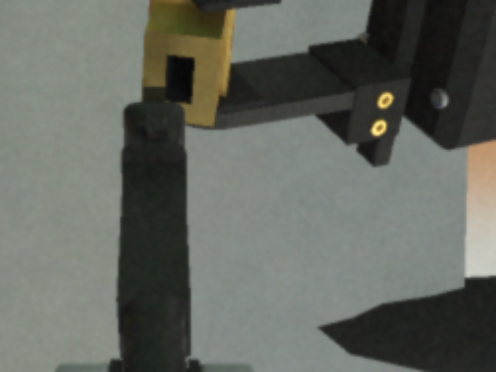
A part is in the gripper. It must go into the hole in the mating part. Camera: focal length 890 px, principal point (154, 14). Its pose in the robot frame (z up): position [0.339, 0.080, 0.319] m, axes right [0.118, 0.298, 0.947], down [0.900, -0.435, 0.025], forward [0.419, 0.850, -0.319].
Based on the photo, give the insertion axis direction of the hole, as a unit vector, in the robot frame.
[0.00, 0.99, -0.14]

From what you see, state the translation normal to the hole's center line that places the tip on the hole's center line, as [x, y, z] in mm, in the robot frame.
[-2.0, 0.6, 4.3]

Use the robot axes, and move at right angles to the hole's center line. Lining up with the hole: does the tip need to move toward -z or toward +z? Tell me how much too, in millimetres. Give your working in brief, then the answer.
Move to the right ≈ 3.4 mm, along [0.35, 0.13, 0.93]
Move away from the viewer ≈ -3.4 mm, along [0.94, -0.05, -0.34]
z: 3.4 × 0.93 + -3.4 × -0.34 = 4.3 mm
Final answer: +z, 4.3 mm

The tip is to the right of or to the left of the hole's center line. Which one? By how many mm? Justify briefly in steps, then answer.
Tip at (154, 105), hole at (179, 79)
Gap along the axis ≈ 7.1 mm
Pushed straight in, it lands at (160, 88)
Its miss has a component of 16.1 px to the left
Scale that way ≈ 4.74 px/mm
Offset = 16.1 / 4.74 = 3.4 mm
Final answer: left, 3.4 mm

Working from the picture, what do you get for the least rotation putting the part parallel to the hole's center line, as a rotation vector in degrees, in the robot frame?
[9, -1, -4]

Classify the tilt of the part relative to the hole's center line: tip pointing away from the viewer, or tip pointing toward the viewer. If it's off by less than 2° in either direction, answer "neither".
neither

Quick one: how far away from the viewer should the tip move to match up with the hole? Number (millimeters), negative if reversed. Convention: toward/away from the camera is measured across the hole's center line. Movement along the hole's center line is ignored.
-3.4

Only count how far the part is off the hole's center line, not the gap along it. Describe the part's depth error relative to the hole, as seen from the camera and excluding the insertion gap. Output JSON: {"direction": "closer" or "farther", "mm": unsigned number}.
{"direction": "farther", "mm": 3.4}

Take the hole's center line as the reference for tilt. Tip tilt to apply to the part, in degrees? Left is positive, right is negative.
-10°

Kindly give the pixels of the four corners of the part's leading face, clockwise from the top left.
(143, 86), (164, 86), (165, 124), (144, 124)

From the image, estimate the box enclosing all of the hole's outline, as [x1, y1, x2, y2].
[164, 54, 195, 104]

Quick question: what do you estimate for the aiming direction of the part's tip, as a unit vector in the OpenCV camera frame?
[0.00, -0.49, 0.87]

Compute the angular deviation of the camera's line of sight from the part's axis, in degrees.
35°

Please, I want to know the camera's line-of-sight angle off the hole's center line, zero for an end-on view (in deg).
31°

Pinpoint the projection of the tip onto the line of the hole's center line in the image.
(174, 97)
